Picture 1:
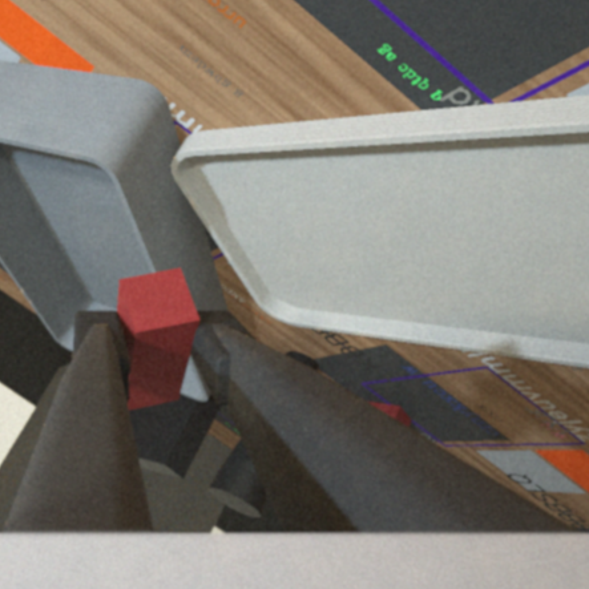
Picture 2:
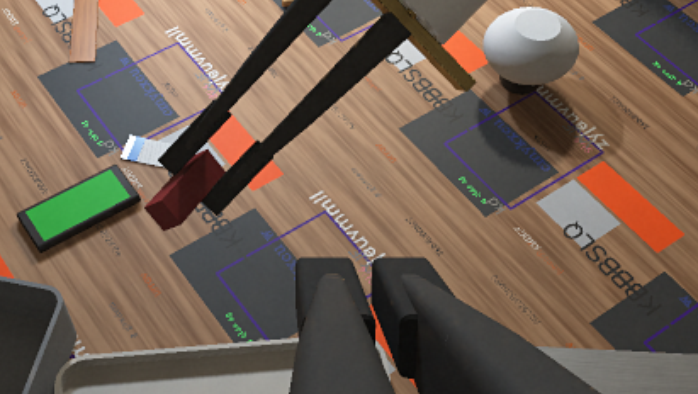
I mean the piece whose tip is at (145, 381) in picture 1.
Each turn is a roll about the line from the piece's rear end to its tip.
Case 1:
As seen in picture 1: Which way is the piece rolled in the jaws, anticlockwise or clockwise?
anticlockwise

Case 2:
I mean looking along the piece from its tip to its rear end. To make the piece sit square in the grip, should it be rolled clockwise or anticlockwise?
anticlockwise
